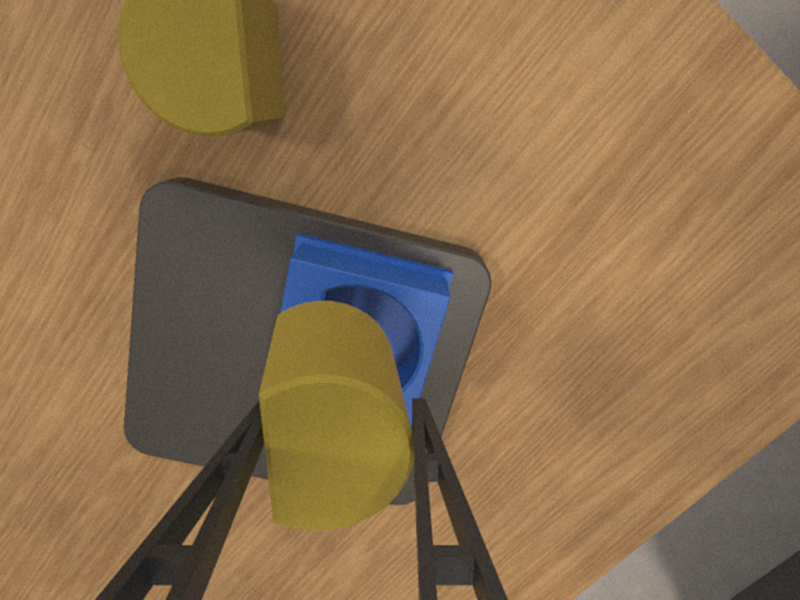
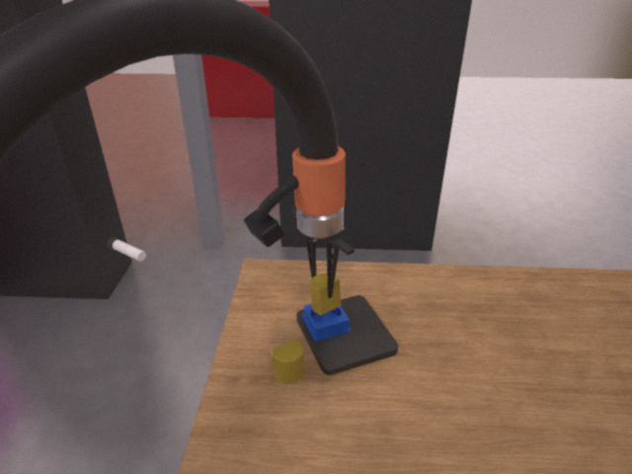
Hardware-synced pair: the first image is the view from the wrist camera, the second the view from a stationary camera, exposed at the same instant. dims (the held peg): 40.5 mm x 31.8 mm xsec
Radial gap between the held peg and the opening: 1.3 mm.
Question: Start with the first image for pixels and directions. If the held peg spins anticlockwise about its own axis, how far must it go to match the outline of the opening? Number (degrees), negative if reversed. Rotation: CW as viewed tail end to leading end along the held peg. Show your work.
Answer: Across its leading end, its midline runs from [271, 367] to [374, 361]
Matched to the opening, that would run from [272, 356] to [372, 372]
So it's rolled about 14° anticlockwise
Answer: -14

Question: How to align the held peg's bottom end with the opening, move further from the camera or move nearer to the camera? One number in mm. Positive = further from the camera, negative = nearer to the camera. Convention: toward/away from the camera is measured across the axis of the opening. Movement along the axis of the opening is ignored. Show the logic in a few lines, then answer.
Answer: The first image: leading end at [323, 364], opening at [354, 350]
The second image: leading end at [326, 307], opening at [326, 312]
Let g be the gap along the axis, d the offset away from the first image's camera, and s the offset to the right in the first image
s ≈ -7.9 mm
In the first image it looks 5.7 mm out along the axis: 0.46 g + 0.89 d + 0.05 s = 5.7
In the second image it looks 7.5 mm out along the axis: 0.74 g + 0.25 d + 0.62 s = 7.5
Solving: g = 17.5 mm, d = -2.2 mm
Answer: +2.2

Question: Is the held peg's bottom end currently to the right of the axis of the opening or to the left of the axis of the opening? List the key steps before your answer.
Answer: Leading end at [323, 364], opening at [354, 350]
Gap along the axis ≈ 17.5 mm
Pushed straight in, it lands at [331, 338]
Its miss has a component of 24.8 px to the left
Scale that way ≈ 3.12 px/mm
Offset = 24.8 / 3.12 = 7.9 mm
Answer: Left

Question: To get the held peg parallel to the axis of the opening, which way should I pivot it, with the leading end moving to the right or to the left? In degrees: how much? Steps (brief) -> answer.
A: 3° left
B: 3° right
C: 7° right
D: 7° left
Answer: Leading end at [323, 364]
30 mm back along its center line: [322, 424]
If it were straight, that would be at [305, 425]
The difference has a component of 16.3 px to the right
At about 4.27 px/mm, that's 16.3 / 4.27 = 3.8 mm
Its tail end leans asin(3.8 / 30) = 7° that way, so its leading end points to the left
Answer: C
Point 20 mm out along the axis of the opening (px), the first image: [347, 381]
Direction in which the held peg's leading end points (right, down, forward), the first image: [-0.12, -0.36, 0.92]
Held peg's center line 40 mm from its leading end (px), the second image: [324, 282]
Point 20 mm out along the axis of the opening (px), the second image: [326, 301]
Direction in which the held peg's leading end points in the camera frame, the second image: [0.08, 0.89, 0.45]
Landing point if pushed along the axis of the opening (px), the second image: [326, 316]

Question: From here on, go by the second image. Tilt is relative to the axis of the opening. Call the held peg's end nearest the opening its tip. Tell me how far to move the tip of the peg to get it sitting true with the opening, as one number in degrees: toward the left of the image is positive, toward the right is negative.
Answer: 4°

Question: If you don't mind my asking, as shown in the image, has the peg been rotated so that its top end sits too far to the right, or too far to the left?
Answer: Its top end sits 4° too far to the left.
